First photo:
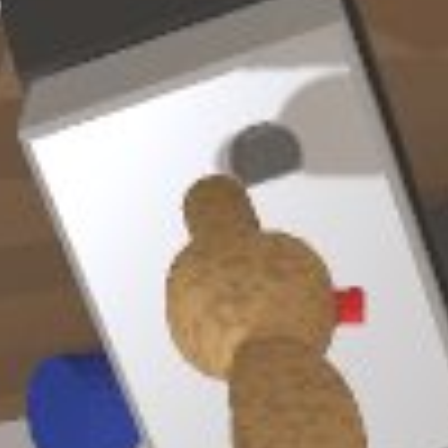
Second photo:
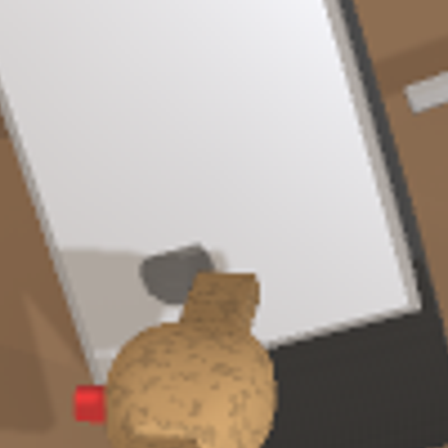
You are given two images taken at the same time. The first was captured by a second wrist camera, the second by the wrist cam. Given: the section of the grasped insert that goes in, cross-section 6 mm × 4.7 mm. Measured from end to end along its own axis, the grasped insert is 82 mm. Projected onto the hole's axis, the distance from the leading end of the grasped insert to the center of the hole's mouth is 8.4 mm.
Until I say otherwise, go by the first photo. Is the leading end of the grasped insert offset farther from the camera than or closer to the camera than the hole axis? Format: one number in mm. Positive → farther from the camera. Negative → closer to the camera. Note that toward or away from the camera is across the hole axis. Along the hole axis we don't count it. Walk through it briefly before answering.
The first photo: tip at [216, 205], hole at [265, 158]
The second photo: tip at [227, 289], hole at [177, 272]
Let g be the gap along the axis, d the offset away from the first photo's camera, and s the offset to the right in the first photo
s ≈ -4.6 mm
In the first photo it looks 3.8 mm out along the axis: 0.31 g + 0.95 d + 0.04 s = 3.8
In the second photo it looks 1.0 mm out along the axis: 0.34 g - 0.94 d + 0.08 s = 1.0
Solving: g = 8.2 mm, d = 1.5 mm
Answer: 1.5
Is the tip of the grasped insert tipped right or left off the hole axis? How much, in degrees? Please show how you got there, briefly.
Tip at [216, 205]
30 mm back along its center line: [259, 332]
If it were straight, that would be at [217, 338]
The difference has a component of 42.7 px right
At about 13.45 px/mm, that's 42.7 / 13.45 = 3.2 mm
Its back end leans asin(3.2 / 30) = 6° that way, so its tip points left
Answer: 6° left
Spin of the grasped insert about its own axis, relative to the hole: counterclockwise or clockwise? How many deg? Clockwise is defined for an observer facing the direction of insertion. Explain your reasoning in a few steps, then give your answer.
Across its tip, its midline runs from [182, 208] to [249, 203]
Matched to the hole, that would run from [184, 217] to [248, 193]
So it's rolled about 17° clockwise
Answer: 17° clockwise
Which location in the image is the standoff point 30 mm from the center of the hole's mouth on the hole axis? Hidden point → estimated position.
[275, 276]
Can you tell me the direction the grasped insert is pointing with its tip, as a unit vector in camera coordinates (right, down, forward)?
[-0.13, -0.44, 0.89]
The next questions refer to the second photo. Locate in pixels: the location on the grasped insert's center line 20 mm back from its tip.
[197, 377]
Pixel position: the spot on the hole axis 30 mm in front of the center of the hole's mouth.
[164, 400]
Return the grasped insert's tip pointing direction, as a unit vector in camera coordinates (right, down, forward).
[0.24, -0.47, 0.85]
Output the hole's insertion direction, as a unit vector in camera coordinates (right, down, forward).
[0.13, -0.47, 0.87]
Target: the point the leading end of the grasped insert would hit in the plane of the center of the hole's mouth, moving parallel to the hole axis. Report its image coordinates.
[228, 258]
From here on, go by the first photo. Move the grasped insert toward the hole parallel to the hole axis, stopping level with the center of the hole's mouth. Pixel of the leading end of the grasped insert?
[215, 175]
